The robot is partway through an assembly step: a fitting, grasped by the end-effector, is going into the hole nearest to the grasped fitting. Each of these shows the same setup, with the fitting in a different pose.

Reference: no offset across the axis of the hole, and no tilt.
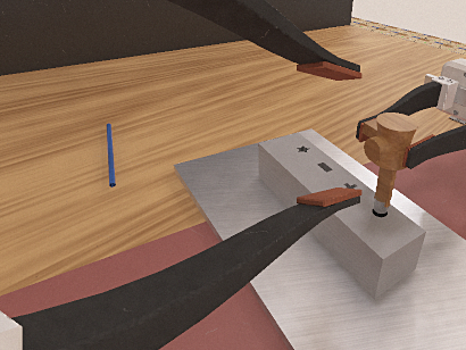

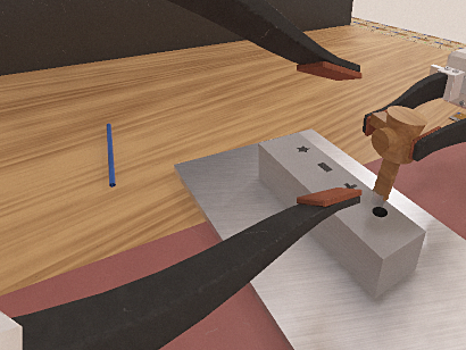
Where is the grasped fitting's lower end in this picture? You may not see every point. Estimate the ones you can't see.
x=377, y=202

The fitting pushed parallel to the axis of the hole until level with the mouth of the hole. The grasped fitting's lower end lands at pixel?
x=376, y=210

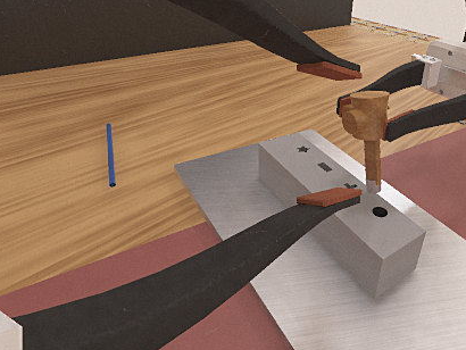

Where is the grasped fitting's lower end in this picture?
x=373, y=190

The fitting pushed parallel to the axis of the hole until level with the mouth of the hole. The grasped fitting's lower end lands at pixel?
x=371, y=204
